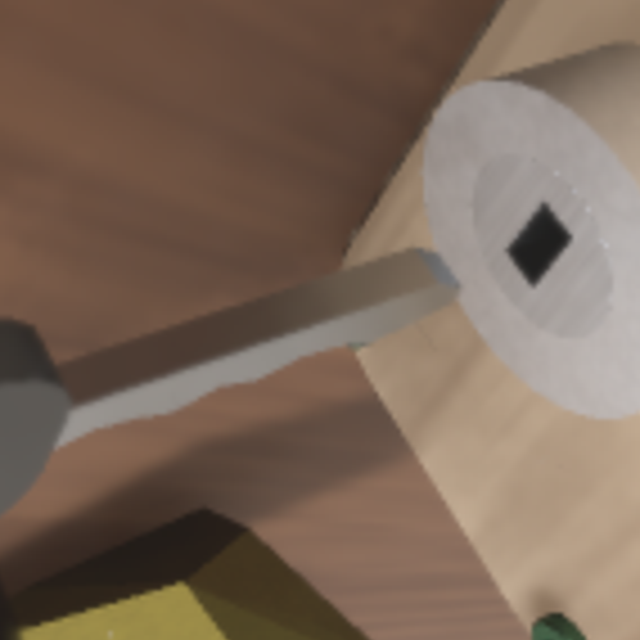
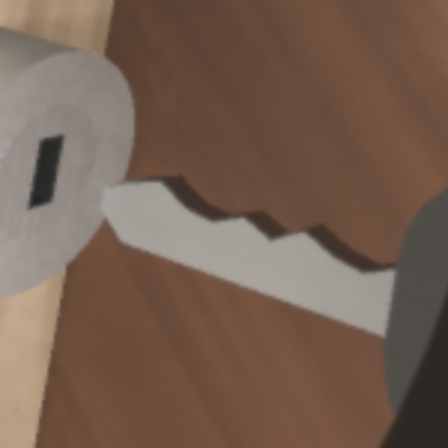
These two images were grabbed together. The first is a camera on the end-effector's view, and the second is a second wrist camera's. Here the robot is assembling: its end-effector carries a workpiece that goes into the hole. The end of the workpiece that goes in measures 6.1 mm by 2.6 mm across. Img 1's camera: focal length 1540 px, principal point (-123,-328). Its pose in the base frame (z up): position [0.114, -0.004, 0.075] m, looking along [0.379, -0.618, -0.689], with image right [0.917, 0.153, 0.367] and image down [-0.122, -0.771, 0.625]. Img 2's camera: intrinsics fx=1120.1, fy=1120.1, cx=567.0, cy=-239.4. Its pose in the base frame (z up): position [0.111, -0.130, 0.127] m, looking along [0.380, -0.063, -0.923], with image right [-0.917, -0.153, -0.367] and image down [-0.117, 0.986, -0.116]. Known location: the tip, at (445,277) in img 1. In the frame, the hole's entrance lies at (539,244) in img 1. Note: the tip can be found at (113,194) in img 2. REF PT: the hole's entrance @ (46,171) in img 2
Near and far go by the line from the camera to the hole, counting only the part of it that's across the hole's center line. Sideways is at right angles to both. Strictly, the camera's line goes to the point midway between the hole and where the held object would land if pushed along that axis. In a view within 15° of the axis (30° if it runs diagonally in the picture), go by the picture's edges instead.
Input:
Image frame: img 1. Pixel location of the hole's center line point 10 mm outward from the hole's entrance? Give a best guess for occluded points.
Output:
(423,285)

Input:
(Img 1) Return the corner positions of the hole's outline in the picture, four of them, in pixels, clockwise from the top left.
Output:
(544,199), (574,238), (533,289), (505,251)

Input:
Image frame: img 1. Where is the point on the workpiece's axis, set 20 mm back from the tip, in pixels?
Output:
(188,365)

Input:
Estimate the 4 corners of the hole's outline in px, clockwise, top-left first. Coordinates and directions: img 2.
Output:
(39,139), (64,133), (52,202), (26,210)

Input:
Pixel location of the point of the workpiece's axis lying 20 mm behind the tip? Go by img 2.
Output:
(297,257)

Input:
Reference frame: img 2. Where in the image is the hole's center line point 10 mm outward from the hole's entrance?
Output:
(128,199)

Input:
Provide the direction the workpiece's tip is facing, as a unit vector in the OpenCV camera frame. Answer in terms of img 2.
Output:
[-0.92, -0.12, 0.38]

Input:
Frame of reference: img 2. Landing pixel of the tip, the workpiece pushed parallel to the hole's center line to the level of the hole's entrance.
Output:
(46,171)

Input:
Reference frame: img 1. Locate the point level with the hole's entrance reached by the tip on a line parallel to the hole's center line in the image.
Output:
(538,244)

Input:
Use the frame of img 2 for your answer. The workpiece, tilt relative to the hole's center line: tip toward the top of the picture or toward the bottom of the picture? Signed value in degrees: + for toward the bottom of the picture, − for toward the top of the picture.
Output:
+0.2

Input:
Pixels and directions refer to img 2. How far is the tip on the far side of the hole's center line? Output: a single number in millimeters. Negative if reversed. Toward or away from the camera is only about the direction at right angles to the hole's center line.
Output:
0.0
